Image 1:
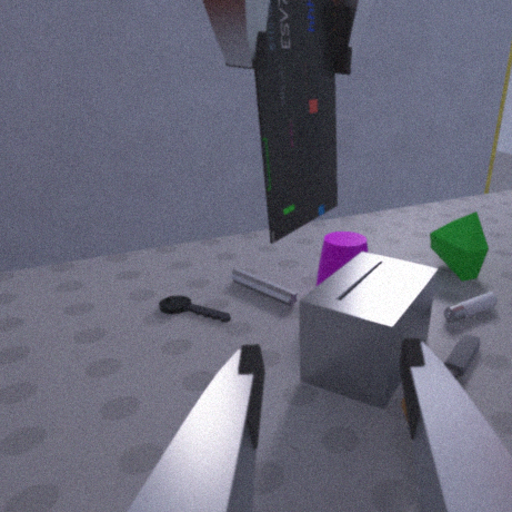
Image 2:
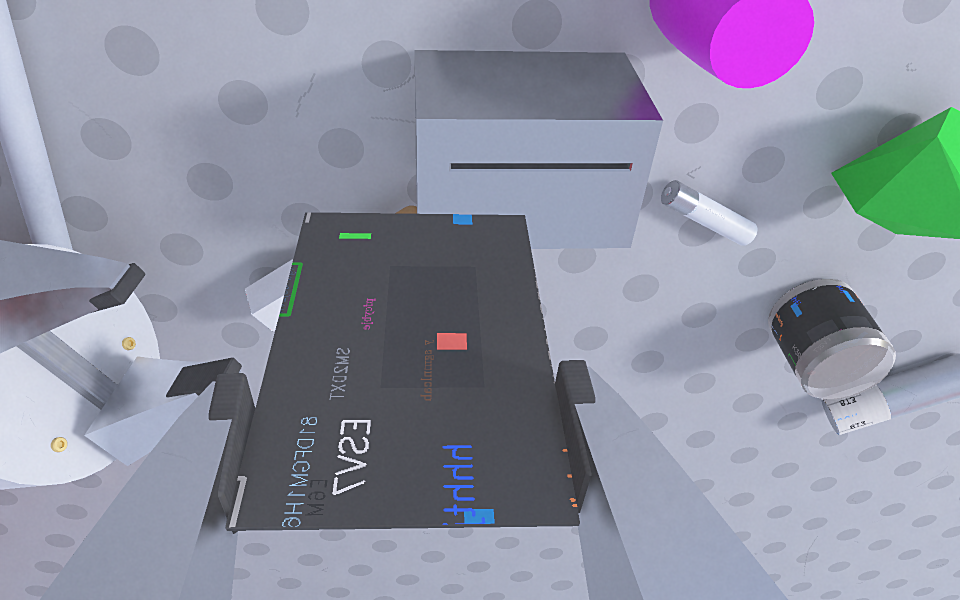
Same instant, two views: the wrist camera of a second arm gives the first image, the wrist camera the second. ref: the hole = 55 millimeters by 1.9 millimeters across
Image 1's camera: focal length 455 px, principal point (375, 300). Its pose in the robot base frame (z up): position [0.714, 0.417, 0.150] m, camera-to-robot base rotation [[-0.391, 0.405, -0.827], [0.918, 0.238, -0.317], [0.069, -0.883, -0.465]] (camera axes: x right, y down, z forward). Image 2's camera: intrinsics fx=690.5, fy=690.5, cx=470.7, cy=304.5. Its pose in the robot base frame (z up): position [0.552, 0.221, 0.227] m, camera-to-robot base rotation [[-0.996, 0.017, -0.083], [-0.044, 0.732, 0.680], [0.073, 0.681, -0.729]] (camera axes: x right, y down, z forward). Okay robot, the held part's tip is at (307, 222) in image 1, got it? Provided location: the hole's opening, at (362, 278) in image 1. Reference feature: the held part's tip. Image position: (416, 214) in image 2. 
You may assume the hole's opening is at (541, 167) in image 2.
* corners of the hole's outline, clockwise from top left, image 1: (337, 298), (380, 261), (383, 261), (340, 299)
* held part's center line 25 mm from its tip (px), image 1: (304, 163)
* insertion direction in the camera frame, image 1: [-0.07, 0.88, 0.47]
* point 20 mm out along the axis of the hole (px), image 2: (552, 205)
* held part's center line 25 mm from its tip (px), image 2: (413, 278)
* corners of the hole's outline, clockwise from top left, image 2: (452, 164), (629, 164), (628, 169), (452, 170)
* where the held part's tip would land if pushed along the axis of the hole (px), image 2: (414, 135)
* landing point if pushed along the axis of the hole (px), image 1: (307, 303)
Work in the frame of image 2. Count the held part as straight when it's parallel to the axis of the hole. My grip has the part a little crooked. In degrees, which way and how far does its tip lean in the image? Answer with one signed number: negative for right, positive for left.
-2°
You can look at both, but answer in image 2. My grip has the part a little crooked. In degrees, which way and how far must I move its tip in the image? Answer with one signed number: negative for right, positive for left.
2°
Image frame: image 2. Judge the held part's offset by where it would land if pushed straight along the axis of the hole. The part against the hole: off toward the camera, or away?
toward the camera
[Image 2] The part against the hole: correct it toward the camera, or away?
away
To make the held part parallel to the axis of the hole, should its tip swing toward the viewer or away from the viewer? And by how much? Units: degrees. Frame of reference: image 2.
2 degrees toward
